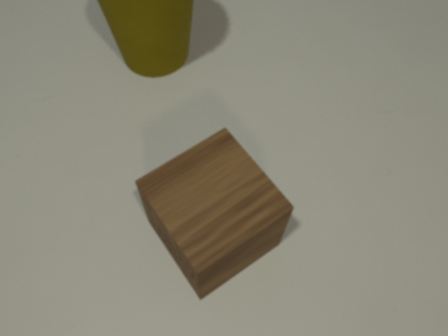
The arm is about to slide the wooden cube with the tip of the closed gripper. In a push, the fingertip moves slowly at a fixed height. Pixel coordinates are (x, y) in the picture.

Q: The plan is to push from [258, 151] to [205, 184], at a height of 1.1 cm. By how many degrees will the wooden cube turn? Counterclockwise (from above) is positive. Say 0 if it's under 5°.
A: 20
